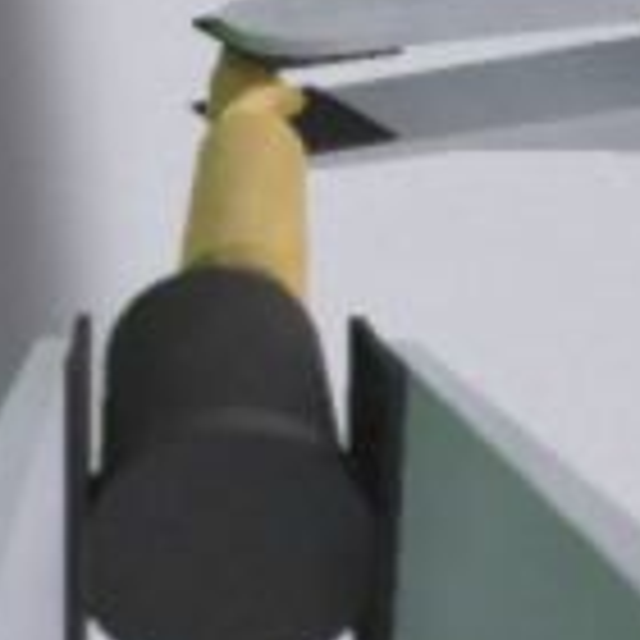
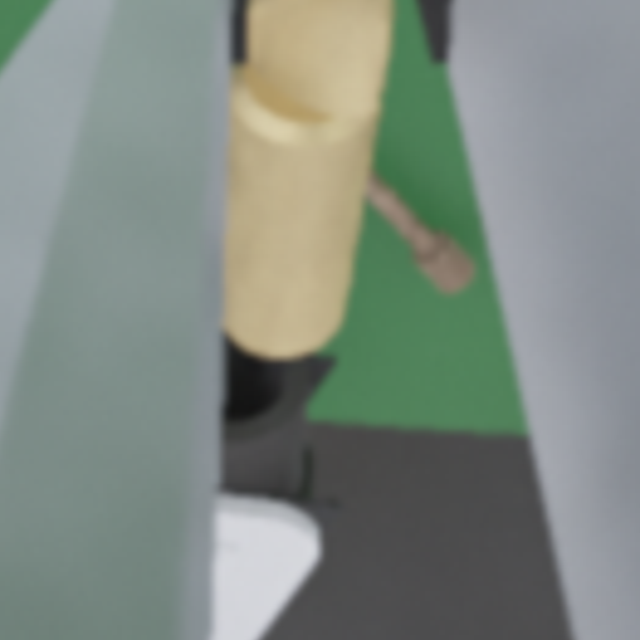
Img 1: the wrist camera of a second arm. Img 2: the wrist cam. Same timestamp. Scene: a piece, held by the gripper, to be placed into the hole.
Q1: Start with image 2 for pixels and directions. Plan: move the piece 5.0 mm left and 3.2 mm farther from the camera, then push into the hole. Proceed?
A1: No. Tilt the piece's tail end 5° farther from the camera, pivoting on its leading end. Then make that move, and guide it straight in.
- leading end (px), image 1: x=240, y=310
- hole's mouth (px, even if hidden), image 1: x=213, y=365
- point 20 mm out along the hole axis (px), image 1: x=205, y=258
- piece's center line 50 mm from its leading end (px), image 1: x=253, y=132
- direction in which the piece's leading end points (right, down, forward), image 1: [-0.10, 0.42, -0.90]
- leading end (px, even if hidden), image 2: x=279, y=306
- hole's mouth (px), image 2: x=229, y=373
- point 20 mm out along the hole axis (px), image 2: x=230, y=273
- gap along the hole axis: 19.1 mm
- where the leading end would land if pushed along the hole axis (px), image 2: x=274, y=398
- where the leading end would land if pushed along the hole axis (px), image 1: x=252, y=418
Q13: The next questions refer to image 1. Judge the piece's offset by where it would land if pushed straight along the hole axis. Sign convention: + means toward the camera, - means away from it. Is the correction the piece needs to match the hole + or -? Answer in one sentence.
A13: The correction is +.
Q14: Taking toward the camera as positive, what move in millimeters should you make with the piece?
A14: 5.2 mm
